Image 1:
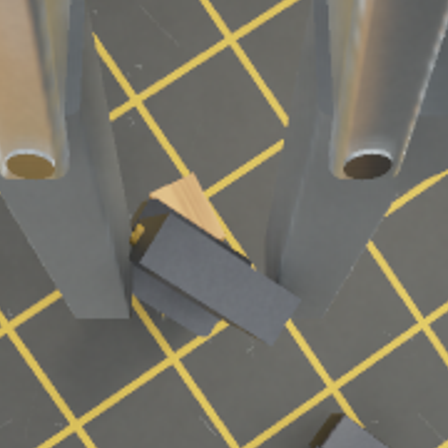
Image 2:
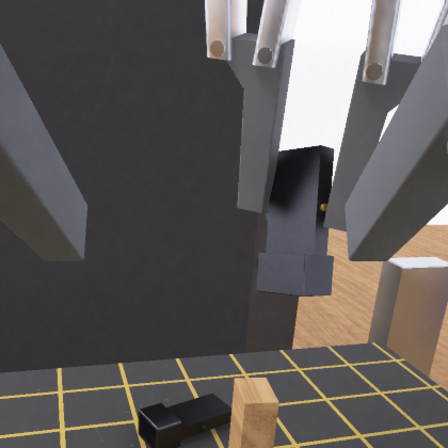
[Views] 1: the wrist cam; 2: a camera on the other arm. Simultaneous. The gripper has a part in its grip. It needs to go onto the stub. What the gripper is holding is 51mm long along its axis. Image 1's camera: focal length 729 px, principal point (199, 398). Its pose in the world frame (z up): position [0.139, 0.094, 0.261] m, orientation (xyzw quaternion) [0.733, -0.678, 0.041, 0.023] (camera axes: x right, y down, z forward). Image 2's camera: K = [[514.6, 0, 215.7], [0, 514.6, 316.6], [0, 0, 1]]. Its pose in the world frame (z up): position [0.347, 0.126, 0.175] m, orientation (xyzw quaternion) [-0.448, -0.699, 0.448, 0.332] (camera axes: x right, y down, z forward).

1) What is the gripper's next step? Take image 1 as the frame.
Swing the part's back end 5 degrees left and 14 degrees toward the top of the picture, pivoting on its bottom. Roll it 32 degrees clockwise, as seen from its back end. Move the part 6.4 mm right and 19.4 mm toward the top of the picture. Then slide it straight on.
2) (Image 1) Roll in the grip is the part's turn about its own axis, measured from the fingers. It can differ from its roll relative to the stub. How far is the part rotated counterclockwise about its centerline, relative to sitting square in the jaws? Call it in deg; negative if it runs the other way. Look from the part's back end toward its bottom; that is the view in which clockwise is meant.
-32
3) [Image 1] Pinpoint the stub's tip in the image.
(188, 215)
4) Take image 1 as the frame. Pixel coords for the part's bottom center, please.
(169, 266)
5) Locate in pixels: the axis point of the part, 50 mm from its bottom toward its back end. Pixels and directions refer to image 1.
(221, 281)
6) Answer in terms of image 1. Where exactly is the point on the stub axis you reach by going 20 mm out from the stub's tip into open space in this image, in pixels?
(195, 190)
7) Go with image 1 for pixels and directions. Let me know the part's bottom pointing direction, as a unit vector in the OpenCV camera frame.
[-0.18, -0.22, 0.96]
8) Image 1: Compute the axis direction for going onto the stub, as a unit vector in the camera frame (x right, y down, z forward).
[-0.09, 0.02, 1.00]
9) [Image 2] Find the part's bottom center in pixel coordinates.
(293, 293)
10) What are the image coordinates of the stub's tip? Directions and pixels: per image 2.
(255, 389)
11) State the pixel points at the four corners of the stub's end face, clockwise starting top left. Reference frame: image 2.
(234, 378), (265, 377), (279, 402), (244, 403)
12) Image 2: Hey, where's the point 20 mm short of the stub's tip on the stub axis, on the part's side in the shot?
(261, 339)
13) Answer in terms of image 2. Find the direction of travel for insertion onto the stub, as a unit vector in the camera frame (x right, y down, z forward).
[-0.06, 0.92, 0.38]
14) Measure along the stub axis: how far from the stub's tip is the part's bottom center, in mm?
32.0 mm
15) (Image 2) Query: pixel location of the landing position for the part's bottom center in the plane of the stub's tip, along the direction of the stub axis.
(283, 370)
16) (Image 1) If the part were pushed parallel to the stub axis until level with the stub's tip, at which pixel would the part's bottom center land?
(162, 292)
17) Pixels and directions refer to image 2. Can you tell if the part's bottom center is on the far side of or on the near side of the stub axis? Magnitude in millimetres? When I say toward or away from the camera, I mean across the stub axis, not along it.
far side, 18.2 mm
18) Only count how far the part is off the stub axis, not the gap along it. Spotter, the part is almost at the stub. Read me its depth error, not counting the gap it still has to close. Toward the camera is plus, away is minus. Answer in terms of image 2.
-18.2 mm
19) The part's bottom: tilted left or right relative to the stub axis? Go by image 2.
right
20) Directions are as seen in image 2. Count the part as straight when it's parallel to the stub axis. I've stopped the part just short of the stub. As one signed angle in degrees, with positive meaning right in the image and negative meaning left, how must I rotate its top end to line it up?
3°
